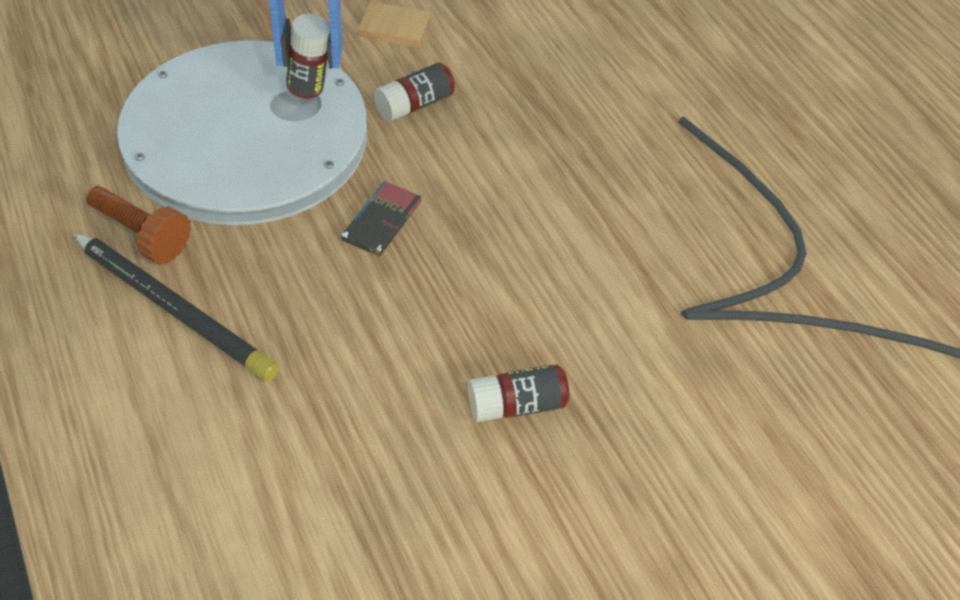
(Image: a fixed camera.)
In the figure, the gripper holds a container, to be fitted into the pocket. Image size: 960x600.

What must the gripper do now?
Swing the container's rear end 9° left and 4° farther from the camera, pivoting on its bottom. Move the container 5.8 mm left and 3.9 mm farther from the camera. Then push it straight in.
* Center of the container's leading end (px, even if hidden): [304, 87]
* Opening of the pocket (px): [295, 103]
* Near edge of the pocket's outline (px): [297, 121]
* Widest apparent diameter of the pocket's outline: 52 px
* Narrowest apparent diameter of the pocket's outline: 35 px
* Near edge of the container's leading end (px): [305, 98]
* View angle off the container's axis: 45°
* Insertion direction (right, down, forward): [-0.05, 0.61, 0.79]
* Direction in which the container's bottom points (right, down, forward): [-0.21, 0.56, 0.80]
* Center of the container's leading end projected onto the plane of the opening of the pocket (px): [306, 107]
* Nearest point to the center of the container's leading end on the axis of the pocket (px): [293, 83]
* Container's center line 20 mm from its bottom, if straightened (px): [301, 59]
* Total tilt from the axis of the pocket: 10°
